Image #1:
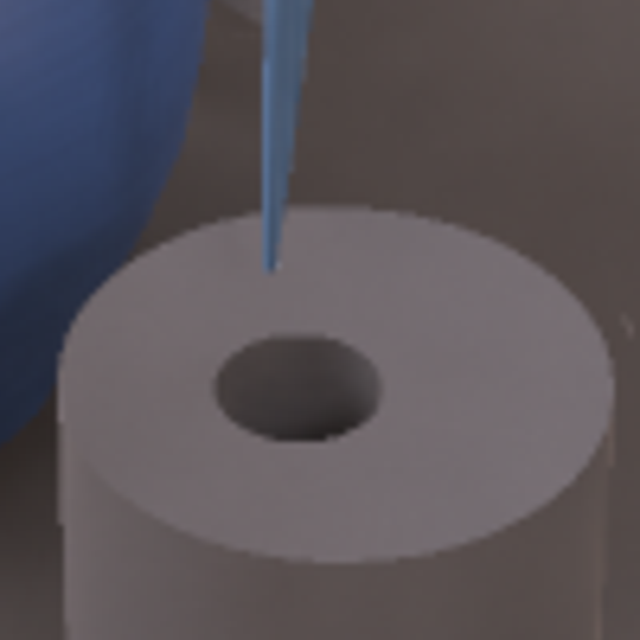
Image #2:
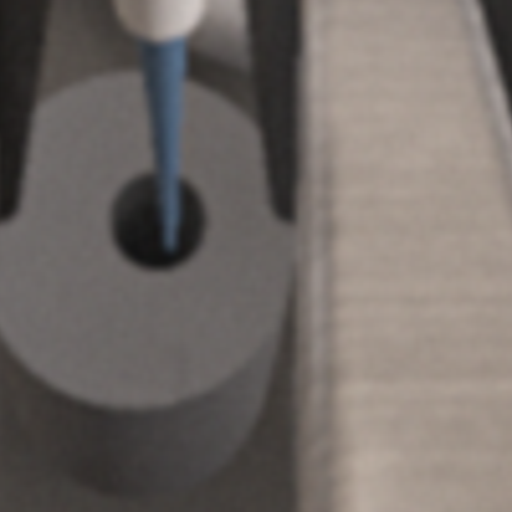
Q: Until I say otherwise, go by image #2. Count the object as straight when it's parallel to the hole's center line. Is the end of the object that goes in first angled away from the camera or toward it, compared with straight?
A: toward
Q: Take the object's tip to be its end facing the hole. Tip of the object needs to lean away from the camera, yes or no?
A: Yes
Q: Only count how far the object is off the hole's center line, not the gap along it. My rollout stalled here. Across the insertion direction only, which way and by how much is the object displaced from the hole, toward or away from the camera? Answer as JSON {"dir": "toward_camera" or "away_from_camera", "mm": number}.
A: {"dir": "toward_camera", "mm": 5.5}
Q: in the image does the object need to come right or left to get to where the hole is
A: left
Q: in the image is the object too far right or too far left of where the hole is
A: too far right
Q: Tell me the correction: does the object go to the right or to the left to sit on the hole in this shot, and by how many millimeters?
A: To the left, 1.6 millimeters
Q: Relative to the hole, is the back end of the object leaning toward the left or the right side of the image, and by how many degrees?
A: Toward the left side, 2 degrees
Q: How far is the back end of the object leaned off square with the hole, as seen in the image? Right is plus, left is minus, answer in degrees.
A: -2°
